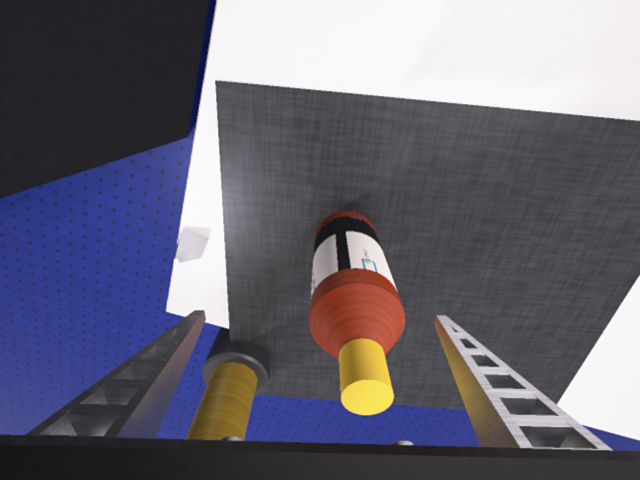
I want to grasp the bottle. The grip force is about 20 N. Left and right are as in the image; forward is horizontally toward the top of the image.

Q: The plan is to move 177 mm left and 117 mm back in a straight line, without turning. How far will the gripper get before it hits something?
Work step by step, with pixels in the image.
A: Path of the gripper's tip: (320, 317) to (23, 469)
Height above the table: 204 mm to 204 mm
Nothing is in the way.
Answer: All the way
